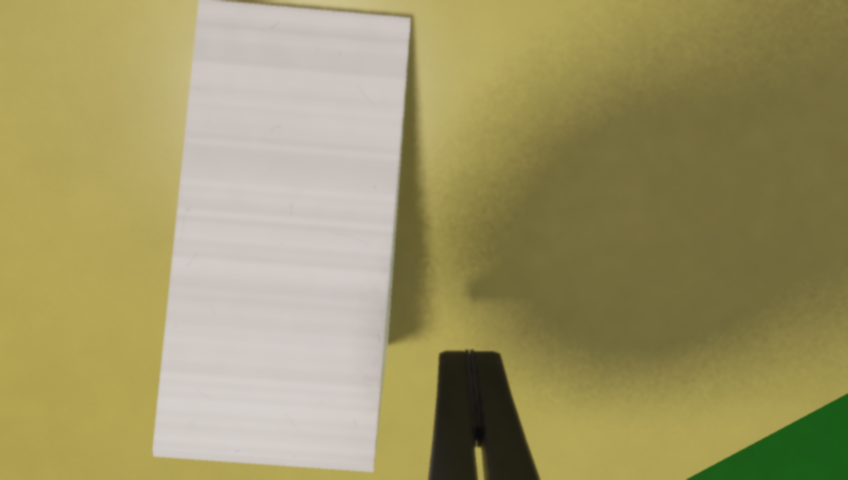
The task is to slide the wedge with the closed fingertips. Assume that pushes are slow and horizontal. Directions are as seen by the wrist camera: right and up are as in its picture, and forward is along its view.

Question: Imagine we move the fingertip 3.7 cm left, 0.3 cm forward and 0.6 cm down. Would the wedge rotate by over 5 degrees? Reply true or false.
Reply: true

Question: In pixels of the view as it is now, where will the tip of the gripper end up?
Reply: (318, 378)

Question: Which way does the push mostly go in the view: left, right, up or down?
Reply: left
